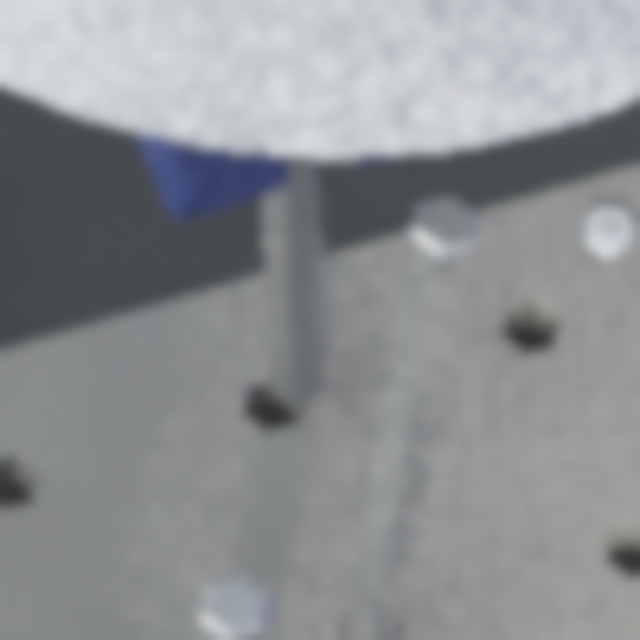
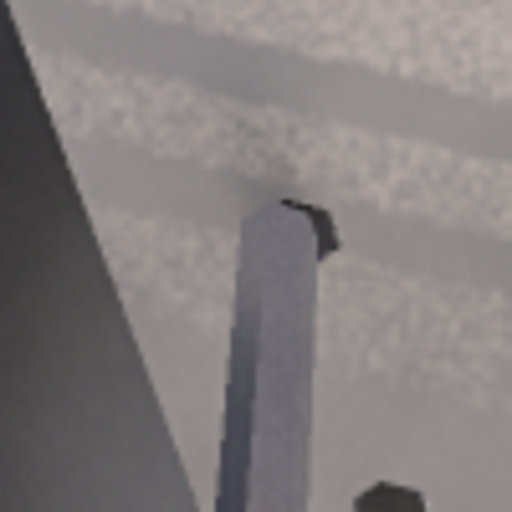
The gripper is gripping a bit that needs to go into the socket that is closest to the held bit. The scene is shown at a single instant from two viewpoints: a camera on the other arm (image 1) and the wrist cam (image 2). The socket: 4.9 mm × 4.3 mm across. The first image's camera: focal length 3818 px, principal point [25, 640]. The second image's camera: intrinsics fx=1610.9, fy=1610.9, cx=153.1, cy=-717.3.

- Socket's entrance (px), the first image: [273, 404]
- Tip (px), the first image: [297, 384]
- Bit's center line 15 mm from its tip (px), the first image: [293, 272]
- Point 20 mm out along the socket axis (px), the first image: [290, 266]
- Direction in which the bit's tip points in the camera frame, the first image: [0.08, 0.50, 0.86]
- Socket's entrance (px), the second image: [296, 235]
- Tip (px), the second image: [280, 226]
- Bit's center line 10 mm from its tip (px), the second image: [268, 402]
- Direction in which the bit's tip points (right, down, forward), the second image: [0.13, -0.35, 0.93]
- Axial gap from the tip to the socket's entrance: 1.2 mm
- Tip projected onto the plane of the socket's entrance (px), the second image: [280, 209]
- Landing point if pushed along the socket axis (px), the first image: [296, 392]
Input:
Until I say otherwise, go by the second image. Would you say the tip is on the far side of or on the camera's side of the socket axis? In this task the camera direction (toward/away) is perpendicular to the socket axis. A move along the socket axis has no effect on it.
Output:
Camera's side
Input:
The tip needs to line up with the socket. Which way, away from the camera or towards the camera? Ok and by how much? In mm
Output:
1.8 mm away
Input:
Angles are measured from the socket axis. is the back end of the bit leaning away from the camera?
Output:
yes
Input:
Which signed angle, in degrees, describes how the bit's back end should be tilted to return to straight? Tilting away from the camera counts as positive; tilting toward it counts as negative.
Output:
-4.3°
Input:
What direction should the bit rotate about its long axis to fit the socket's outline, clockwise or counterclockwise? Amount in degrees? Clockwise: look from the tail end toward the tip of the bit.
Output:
0.0°
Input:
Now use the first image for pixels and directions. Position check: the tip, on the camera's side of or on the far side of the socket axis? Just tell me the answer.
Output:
Far side
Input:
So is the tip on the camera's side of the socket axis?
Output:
No
